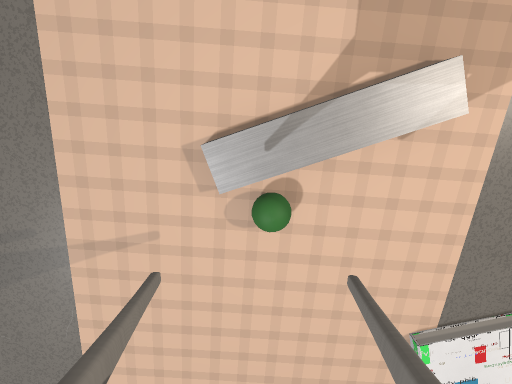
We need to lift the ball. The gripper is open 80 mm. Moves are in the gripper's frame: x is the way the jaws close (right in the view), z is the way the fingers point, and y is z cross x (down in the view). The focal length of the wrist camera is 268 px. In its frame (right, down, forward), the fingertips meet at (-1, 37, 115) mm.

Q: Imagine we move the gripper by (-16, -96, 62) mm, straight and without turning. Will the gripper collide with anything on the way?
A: No.

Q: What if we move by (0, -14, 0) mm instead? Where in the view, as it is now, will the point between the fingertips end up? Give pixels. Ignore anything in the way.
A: (254, 249)

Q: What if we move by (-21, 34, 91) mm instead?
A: (228, 247)

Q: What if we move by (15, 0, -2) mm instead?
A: (289, 282)

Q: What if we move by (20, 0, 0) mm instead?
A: (300, 279)

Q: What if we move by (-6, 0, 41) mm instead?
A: (244, 236)

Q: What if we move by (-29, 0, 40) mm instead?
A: (203, 236)

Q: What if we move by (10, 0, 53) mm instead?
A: (271, 228)
